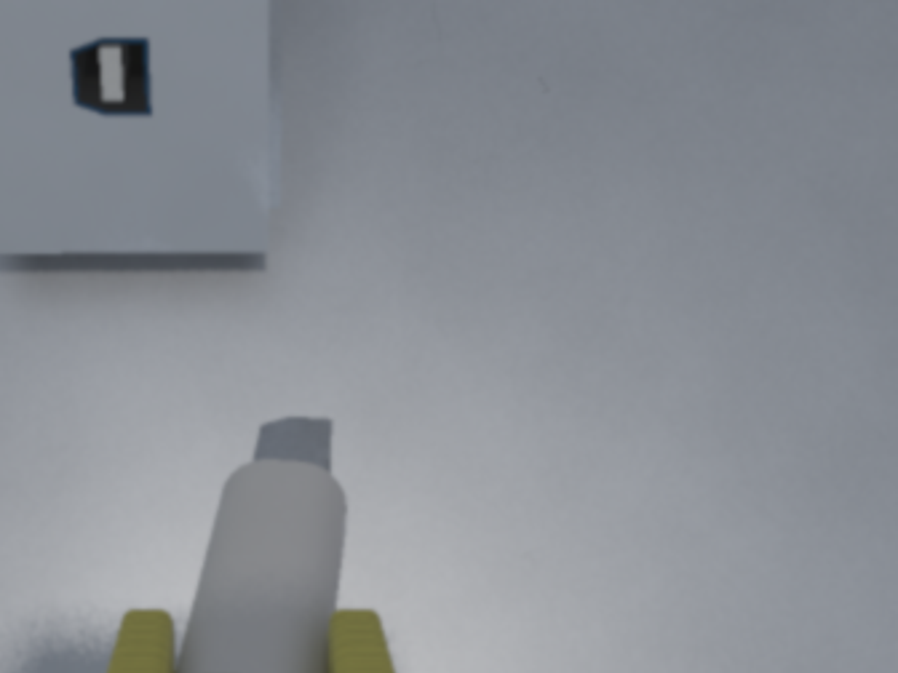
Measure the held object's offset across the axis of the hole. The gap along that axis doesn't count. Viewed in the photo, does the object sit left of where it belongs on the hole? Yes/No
No
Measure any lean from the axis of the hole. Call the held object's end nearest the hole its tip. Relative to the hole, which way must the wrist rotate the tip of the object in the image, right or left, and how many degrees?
Left, 7 degrees
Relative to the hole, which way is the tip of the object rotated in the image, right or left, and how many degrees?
Right, 7 degrees
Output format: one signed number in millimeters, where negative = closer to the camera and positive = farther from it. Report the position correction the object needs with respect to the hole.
-25
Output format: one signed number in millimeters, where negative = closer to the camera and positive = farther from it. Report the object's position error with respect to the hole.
25
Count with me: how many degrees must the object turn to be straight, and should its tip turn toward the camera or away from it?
8 degrees, toward the camera.
